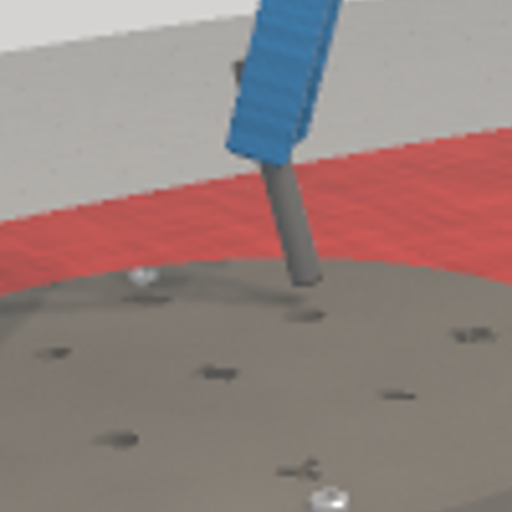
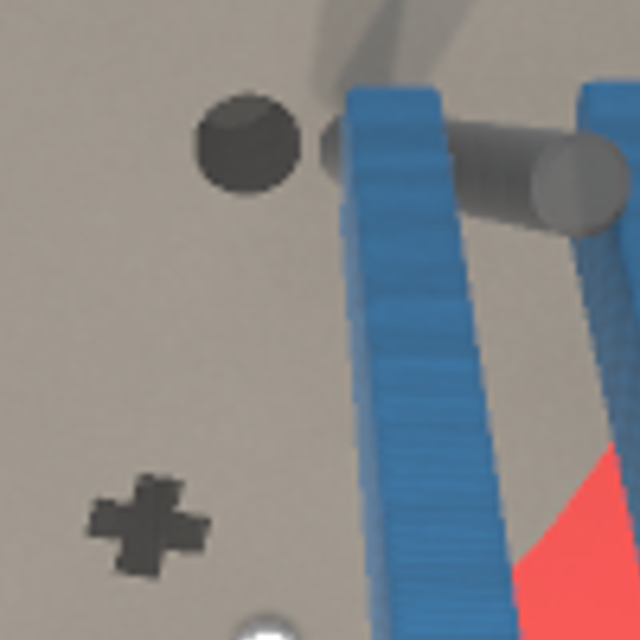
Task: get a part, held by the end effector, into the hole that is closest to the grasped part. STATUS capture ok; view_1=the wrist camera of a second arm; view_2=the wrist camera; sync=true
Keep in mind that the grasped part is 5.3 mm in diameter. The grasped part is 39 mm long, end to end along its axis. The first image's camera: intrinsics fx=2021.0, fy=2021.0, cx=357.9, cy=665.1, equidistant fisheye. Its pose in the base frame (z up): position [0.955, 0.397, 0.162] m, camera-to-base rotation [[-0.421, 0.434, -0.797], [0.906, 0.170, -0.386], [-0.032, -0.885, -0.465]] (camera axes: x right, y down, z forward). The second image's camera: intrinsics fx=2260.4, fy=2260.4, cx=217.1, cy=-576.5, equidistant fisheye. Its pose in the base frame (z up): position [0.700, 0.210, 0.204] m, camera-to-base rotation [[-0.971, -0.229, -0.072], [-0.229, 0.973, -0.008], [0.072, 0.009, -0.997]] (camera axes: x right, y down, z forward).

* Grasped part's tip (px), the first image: (308, 284)
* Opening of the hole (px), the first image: (303, 315)
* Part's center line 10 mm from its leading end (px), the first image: (292, 226)
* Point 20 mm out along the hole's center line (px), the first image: (297, 196)
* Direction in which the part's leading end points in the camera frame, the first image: [0.26, 0.93, 0.25]
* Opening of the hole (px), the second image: (247, 144)
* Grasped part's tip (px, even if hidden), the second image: (356, 149)
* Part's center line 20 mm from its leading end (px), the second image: (458, 166)
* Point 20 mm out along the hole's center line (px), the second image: (277, 254)
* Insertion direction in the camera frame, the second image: [-0.07, -0.01, 1.00]
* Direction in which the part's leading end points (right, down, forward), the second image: [-0.23, 0.26, 0.94]
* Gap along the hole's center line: 3.2 mm
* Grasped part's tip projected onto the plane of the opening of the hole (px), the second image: (349, 134)
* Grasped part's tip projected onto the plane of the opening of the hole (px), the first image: (309, 303)

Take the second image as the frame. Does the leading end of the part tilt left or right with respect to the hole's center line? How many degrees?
14° left

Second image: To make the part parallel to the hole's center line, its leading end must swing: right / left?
Right

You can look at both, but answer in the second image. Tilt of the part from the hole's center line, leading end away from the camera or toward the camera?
Away

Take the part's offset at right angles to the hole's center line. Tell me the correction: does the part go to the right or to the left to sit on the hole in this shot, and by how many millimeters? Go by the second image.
To the left, 6.6 millimeters
